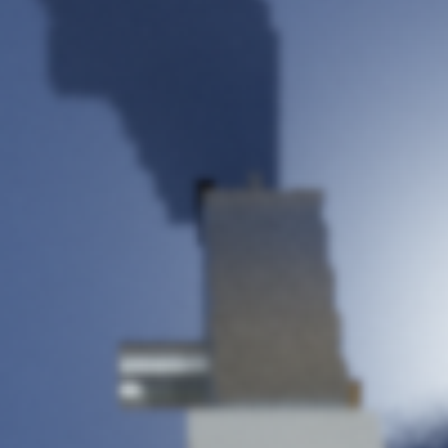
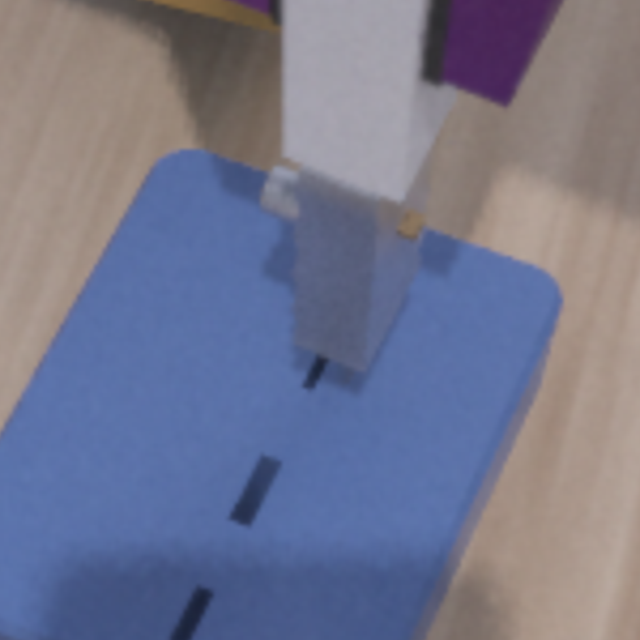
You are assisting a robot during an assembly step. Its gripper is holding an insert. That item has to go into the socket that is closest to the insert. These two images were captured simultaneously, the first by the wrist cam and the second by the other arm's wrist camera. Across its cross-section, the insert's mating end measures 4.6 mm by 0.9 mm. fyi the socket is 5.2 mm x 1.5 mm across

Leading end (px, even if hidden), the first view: [254, 196]
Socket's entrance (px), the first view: [206, 213]
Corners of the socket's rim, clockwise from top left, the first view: [194, 179], [214, 179], [217, 245], [197, 246]
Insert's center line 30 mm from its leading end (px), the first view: [273, 413]
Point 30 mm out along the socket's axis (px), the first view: [207, 388]
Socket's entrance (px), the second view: [316, 370]
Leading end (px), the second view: [351, 370]
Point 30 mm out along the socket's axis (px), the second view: [331, 166]
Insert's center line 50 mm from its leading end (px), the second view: [377, 34]
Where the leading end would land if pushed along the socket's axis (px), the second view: [351, 372]
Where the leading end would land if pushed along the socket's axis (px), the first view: [253, 195]
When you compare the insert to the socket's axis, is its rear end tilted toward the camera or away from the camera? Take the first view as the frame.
Away
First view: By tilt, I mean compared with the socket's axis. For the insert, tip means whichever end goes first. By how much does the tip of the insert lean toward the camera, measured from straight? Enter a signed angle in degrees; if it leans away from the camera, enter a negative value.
6°
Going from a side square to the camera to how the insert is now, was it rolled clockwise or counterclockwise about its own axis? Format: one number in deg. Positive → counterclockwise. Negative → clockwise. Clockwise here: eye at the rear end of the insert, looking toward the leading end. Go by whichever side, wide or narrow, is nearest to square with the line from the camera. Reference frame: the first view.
-6
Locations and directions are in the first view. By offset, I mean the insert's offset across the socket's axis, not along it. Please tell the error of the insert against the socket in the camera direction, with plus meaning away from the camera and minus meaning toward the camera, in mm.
-1.3 mm
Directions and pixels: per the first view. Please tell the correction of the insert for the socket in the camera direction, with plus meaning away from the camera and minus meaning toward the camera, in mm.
+1.3 mm
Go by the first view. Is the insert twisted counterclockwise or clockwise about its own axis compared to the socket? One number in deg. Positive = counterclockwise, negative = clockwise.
-2
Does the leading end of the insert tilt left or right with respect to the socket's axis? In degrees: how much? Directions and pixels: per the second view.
Right, 1°
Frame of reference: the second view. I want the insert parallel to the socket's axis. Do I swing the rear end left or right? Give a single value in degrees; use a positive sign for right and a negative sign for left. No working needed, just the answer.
1
